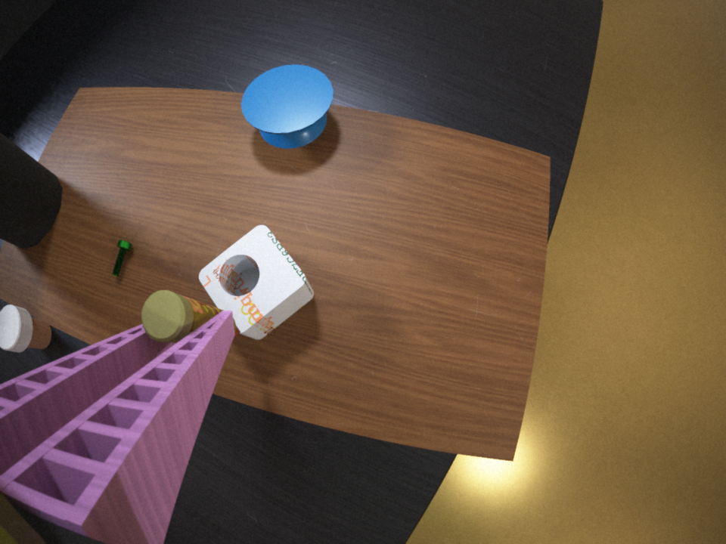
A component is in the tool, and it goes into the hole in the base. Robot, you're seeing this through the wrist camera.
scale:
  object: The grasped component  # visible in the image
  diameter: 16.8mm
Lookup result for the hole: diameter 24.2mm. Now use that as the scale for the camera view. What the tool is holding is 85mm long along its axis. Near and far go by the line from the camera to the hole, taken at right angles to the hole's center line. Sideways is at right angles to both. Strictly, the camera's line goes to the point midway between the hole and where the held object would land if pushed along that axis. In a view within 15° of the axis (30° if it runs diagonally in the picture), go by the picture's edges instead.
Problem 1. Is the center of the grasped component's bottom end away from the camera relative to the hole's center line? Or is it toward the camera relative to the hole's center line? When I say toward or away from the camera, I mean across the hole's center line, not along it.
Toward

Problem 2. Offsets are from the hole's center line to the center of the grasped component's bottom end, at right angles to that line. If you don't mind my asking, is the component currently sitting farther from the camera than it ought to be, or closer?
closer

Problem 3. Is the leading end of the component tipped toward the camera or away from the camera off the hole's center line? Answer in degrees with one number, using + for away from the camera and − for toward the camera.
2

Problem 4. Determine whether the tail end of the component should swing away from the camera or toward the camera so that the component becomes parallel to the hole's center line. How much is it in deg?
2° away

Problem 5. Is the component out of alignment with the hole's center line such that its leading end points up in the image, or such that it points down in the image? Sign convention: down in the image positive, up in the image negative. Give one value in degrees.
-3

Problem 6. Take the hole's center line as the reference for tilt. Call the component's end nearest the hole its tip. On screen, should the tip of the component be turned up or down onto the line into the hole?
down

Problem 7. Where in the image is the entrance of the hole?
(239, 275)

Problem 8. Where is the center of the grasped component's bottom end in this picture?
(238, 331)

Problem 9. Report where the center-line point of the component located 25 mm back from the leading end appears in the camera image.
(223, 328)

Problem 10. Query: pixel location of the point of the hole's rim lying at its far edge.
(222, 264)

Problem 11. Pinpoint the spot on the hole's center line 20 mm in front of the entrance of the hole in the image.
(227, 265)

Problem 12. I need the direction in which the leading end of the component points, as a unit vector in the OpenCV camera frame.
[-0.01, 0.21, 0.98]

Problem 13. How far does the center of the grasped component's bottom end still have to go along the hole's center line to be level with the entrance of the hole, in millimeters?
5 mm

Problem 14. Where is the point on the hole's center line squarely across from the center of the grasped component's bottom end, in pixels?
(236, 272)
